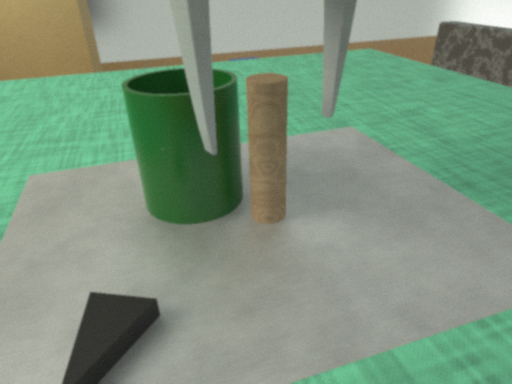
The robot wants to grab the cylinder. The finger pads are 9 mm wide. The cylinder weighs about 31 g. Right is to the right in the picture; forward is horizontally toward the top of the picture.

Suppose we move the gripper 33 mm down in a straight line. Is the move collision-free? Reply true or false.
true
